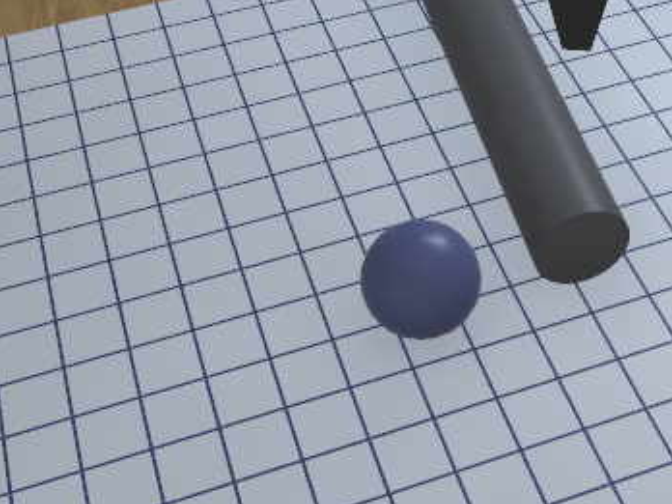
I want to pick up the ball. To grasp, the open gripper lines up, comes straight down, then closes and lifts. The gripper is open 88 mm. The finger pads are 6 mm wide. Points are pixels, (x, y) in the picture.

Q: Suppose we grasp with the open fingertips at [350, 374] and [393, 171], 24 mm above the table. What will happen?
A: It slips out as the fingers close.
